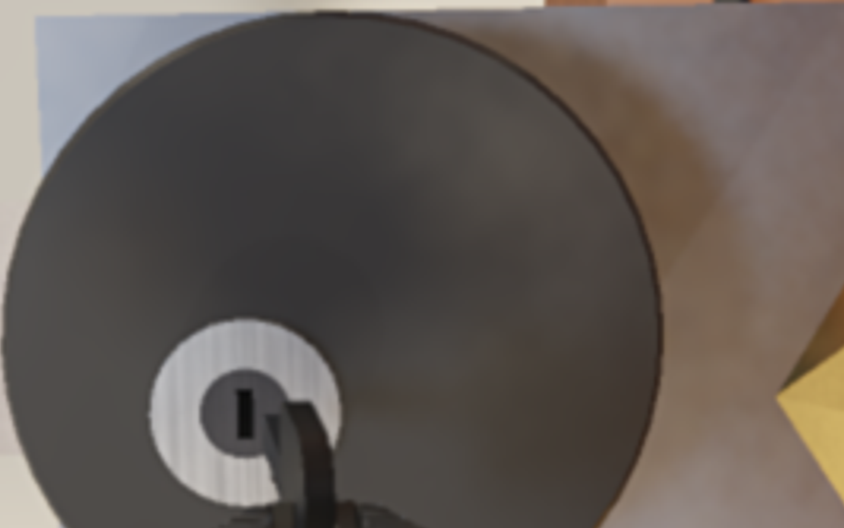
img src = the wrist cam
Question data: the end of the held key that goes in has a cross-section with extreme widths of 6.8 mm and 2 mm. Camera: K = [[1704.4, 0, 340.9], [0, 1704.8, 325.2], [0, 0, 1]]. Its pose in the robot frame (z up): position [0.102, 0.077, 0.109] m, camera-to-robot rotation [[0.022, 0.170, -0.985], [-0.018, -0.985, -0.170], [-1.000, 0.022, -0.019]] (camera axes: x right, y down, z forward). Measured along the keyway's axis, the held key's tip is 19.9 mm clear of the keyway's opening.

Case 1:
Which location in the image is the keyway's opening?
[245, 413]
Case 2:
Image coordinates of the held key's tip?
[270, 435]
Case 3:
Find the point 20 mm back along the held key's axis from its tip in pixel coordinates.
[286, 476]
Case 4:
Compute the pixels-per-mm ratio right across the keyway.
7.3
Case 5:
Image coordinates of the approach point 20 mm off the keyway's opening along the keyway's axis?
[240, 448]
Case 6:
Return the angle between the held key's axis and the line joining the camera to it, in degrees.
14.7
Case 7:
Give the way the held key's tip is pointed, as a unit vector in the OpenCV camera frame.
[-0.13, -0.17, 0.98]
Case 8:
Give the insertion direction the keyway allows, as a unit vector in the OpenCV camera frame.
[-0.02, -0.17, 0.99]
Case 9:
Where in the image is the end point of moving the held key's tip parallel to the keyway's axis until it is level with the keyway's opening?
[272, 401]
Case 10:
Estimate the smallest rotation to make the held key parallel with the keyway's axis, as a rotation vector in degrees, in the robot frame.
[0, -6, 0]
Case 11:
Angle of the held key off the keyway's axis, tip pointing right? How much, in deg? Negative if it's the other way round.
-6.3
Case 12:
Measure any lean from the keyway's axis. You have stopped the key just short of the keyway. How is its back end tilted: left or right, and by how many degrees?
Right, 6.3°
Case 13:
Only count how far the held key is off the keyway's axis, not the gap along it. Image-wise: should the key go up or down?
Down
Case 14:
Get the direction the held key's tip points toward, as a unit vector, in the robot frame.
[-0.99, 0.01, 0.11]
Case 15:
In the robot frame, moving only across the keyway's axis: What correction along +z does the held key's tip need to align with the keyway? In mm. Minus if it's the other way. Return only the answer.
4
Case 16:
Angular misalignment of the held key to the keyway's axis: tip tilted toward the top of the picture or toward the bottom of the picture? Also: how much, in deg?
0.4° up
